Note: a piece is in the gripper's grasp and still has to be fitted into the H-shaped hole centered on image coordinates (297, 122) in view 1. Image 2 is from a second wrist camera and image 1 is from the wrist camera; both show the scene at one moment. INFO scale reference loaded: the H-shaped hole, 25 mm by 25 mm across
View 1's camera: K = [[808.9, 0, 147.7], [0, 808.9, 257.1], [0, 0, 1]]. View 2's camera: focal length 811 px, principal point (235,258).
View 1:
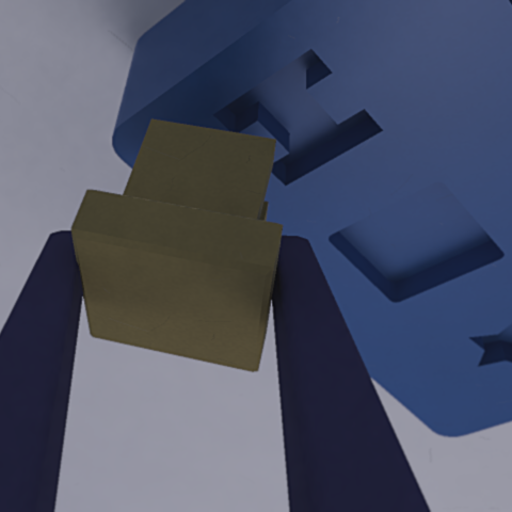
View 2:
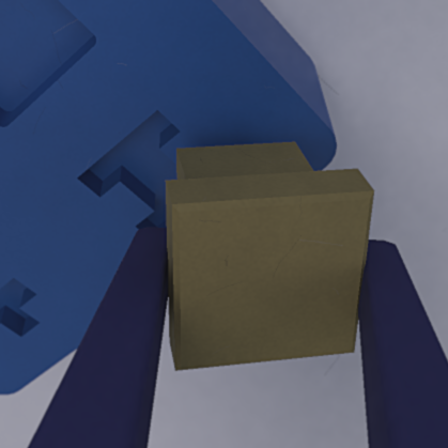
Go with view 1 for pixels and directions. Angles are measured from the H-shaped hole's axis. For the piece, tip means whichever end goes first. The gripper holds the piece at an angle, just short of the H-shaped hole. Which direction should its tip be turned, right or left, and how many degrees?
Left, 8 degrees

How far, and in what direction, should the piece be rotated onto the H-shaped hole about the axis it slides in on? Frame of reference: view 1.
43 degrees counterclockwise

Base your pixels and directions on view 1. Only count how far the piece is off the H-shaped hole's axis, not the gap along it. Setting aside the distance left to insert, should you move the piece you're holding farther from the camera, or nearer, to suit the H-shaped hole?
Nearer

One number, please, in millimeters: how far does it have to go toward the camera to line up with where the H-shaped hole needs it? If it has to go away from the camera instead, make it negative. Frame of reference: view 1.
+3.5 mm

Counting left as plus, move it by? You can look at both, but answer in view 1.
-16.9 mm

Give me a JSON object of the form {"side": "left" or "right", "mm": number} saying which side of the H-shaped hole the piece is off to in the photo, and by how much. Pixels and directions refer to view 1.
{"side": "left", "mm": 16.9}

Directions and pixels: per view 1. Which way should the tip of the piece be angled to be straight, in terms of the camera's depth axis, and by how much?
Away from the camera, 7°

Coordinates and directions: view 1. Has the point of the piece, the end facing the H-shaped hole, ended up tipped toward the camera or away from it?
Toward the camera
